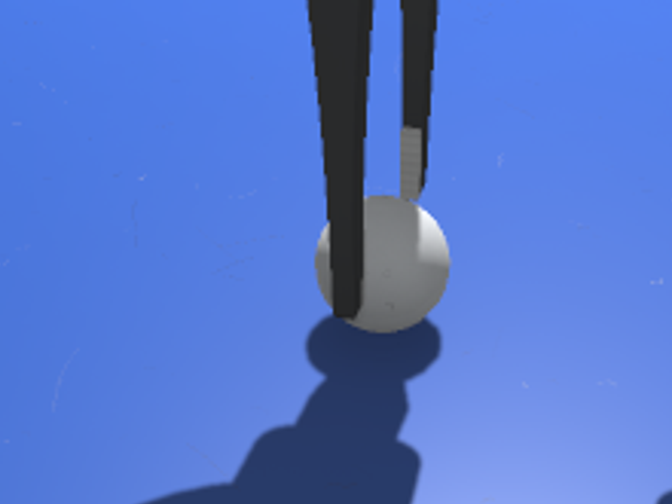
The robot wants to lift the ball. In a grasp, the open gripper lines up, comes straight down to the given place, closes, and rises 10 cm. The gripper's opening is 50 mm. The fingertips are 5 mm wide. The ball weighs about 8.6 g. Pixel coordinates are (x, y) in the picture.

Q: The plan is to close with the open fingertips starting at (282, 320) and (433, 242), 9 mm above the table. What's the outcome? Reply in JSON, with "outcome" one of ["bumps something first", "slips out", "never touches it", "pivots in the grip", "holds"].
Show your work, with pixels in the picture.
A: Way in: clear.
The fingers overlap it by 20 mm from their tips.
Width at the pads: 28 mm
Once gripped, the pads press on it about 20° from head-on.
Weight: about 8.6 g
Center of mass: (382, 264), 5 mm horizontally from the middle of where it's gripped
The pads can hold that.
Answer: {"outcome": "holds"}
